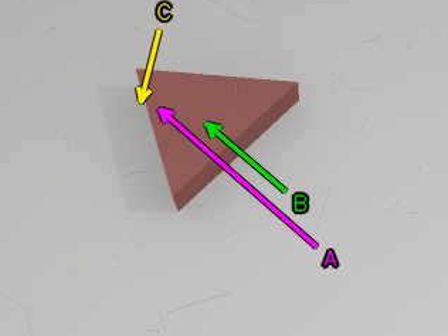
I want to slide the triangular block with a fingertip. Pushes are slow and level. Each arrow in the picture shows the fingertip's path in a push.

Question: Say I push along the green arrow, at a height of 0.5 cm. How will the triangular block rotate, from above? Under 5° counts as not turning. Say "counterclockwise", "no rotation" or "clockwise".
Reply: no rotation
